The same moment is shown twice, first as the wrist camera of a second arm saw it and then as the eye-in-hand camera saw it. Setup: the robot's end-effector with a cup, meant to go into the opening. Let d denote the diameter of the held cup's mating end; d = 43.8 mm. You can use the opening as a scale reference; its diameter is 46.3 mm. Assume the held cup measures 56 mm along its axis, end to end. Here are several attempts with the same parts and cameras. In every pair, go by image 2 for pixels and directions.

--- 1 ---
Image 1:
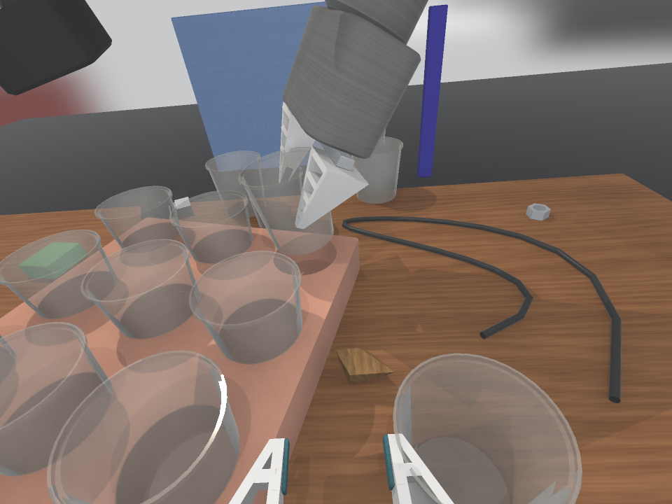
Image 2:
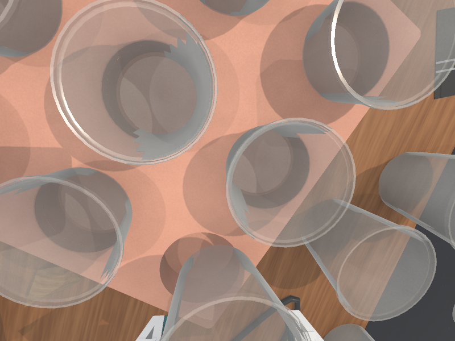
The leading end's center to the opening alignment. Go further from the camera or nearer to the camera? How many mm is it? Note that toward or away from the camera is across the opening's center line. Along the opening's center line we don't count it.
4 mm nearer
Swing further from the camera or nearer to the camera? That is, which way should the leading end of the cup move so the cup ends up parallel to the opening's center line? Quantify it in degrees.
7.6 deg nearer
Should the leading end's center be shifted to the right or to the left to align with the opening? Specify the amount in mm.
9 mm left
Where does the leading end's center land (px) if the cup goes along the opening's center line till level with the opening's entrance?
(216, 272)

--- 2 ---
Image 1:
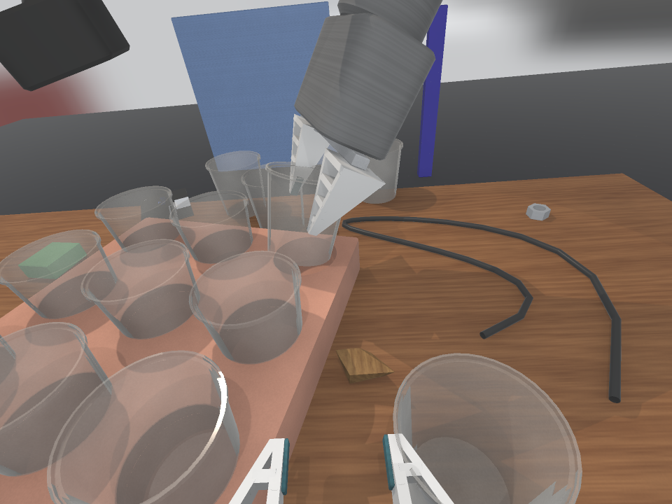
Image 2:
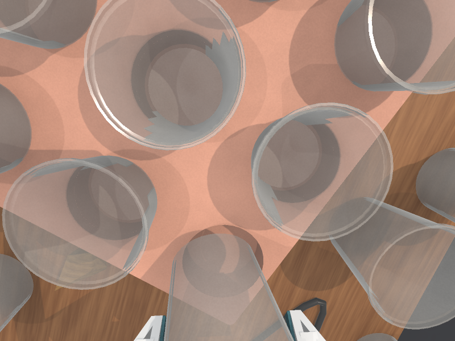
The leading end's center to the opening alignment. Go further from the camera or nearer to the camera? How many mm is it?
4 mm further
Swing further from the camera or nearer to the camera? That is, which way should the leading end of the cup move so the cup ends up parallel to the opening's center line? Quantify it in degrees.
17.4 deg further
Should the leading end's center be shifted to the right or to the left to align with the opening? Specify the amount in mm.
5 mm right
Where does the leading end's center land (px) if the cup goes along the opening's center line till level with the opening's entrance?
(214, 256)

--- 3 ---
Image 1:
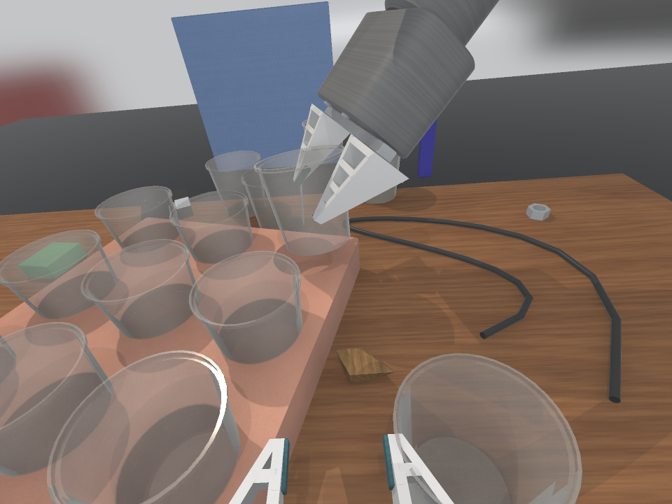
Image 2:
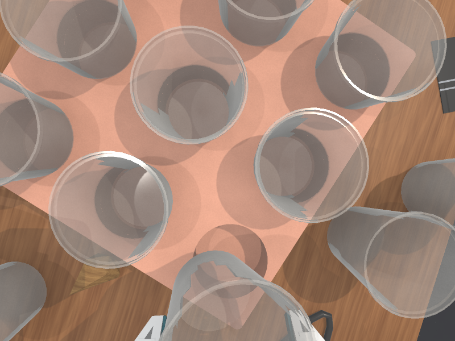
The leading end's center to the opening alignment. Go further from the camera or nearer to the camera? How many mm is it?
9 mm nearer
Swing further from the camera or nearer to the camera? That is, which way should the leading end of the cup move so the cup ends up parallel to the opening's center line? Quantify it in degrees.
2.6 deg nearer
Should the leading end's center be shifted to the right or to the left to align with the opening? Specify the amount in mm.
11 mm right
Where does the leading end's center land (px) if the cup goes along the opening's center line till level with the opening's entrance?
(213, 277)

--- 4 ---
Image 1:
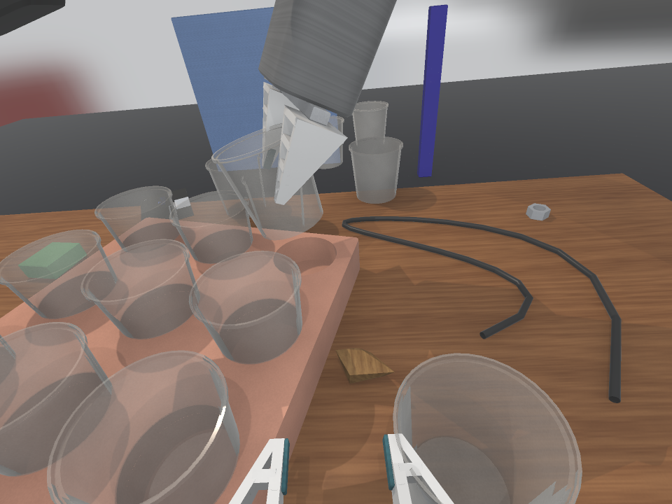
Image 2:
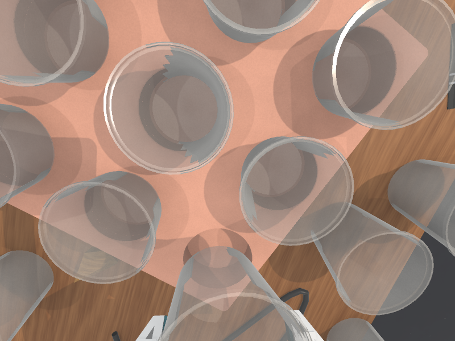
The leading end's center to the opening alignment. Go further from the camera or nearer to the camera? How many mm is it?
5 mm further
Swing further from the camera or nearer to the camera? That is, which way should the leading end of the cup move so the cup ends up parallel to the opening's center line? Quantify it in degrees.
11.4 deg nearer
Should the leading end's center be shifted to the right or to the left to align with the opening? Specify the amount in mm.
0 mm
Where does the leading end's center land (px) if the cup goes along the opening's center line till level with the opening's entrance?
(217, 253)

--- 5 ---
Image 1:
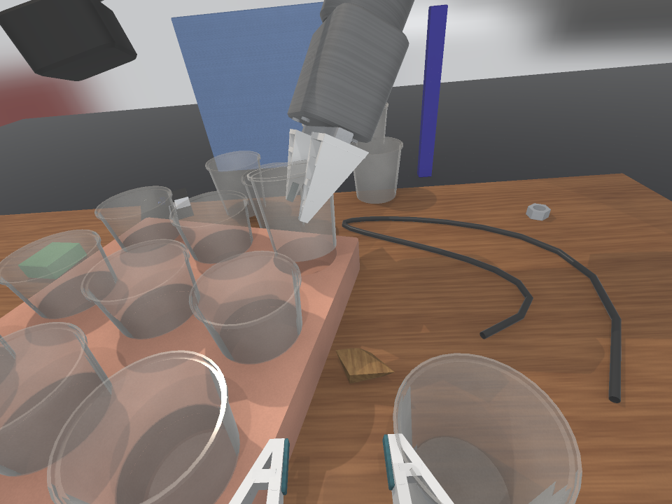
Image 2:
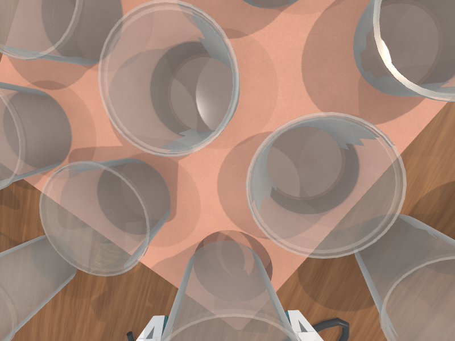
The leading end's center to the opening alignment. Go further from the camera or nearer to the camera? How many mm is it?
2 mm nearer
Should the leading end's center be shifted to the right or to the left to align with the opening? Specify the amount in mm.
2 mm right
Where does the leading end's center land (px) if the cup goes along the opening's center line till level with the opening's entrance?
(227, 268)

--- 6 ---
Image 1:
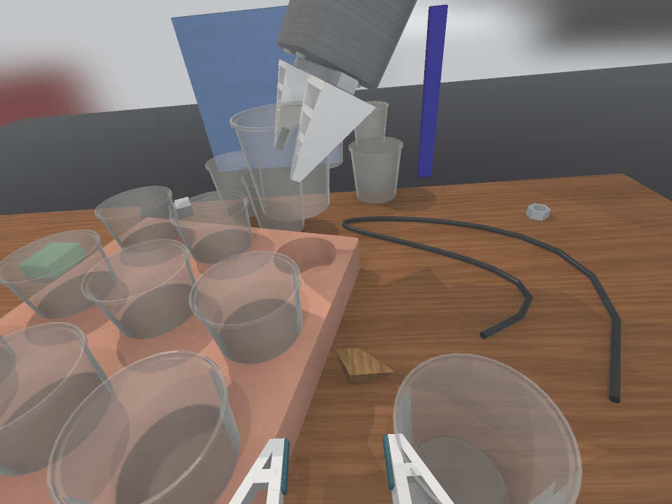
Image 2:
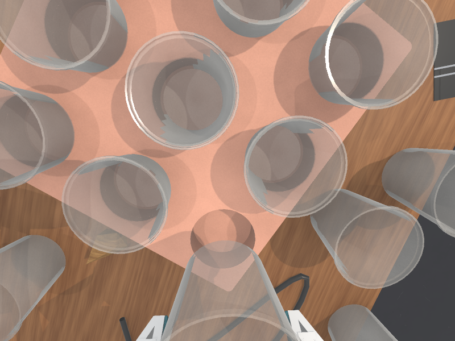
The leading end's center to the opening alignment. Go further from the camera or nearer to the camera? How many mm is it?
0 mm
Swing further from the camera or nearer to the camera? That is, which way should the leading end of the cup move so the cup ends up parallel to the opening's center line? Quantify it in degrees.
0.0 deg
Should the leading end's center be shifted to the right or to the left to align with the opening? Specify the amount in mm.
0 mm
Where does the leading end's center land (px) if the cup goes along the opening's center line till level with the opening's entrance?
(222, 239)
